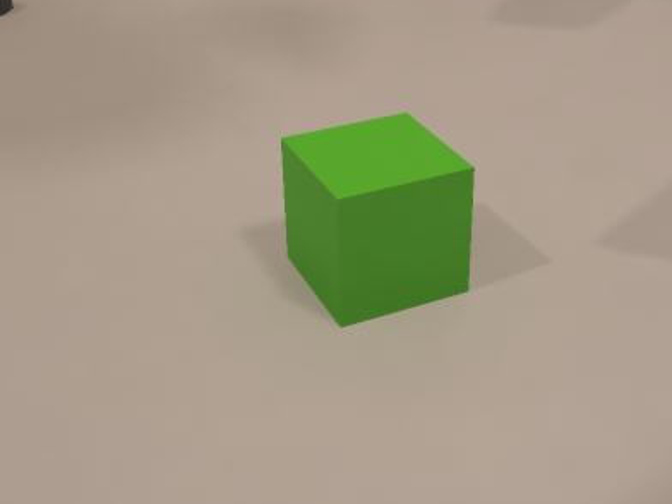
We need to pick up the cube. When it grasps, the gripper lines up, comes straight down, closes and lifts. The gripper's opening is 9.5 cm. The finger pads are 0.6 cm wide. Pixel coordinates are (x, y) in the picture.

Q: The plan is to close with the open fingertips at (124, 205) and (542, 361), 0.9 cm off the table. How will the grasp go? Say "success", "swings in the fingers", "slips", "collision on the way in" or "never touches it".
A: slips
